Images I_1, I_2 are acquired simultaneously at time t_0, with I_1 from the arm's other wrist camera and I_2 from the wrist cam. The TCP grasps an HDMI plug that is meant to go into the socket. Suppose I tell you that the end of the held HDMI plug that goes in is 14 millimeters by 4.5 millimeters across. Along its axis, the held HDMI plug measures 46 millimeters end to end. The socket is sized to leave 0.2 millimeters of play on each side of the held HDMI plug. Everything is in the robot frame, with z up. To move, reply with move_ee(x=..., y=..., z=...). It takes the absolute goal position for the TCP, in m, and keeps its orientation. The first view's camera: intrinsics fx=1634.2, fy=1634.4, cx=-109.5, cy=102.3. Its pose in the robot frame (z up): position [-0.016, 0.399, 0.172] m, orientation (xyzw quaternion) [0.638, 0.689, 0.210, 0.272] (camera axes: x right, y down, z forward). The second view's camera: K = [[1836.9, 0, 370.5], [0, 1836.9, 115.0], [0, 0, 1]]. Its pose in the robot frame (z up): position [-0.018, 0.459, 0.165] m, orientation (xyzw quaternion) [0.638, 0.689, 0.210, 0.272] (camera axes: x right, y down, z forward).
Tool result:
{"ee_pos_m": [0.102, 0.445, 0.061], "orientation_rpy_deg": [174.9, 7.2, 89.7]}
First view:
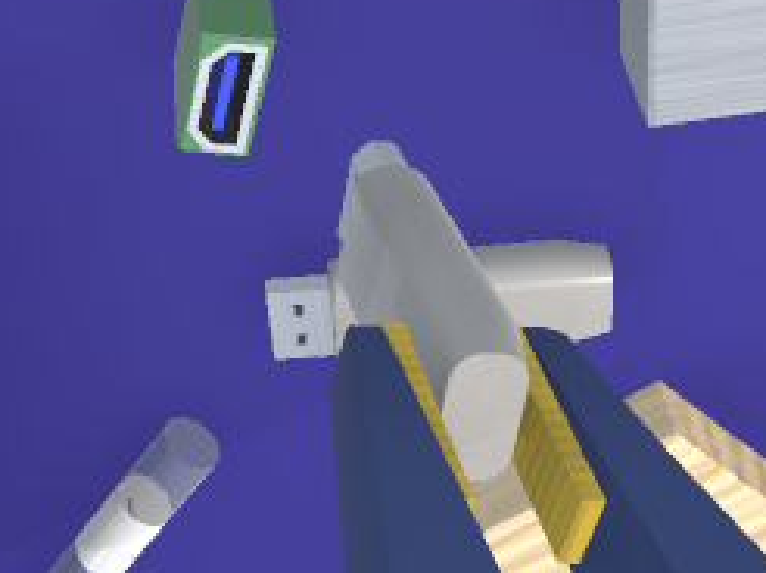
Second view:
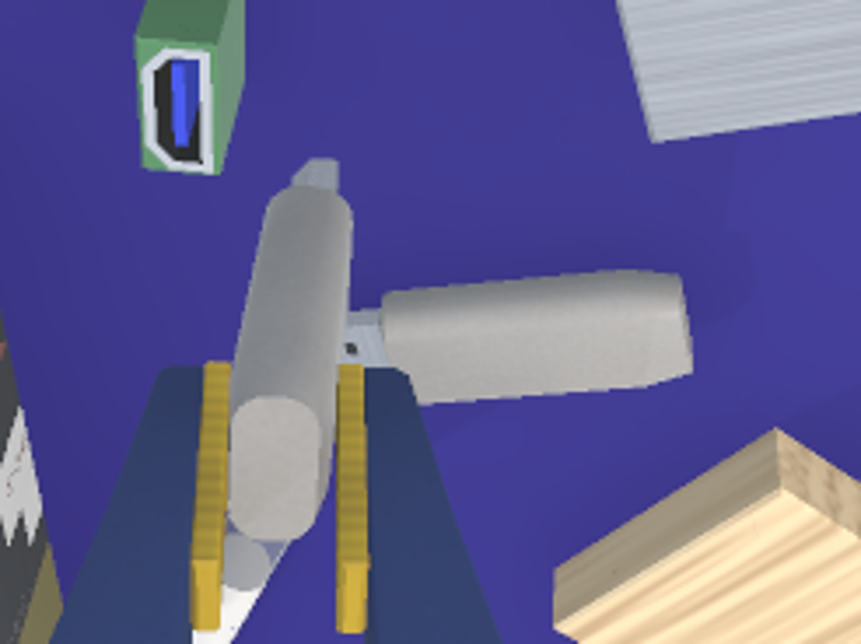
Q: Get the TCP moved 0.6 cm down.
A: move_ee(x=0.102, y=0.445, z=0.055)

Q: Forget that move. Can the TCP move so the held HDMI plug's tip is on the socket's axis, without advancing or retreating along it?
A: move_ee(x=0.098, y=0.429, z=0.061)
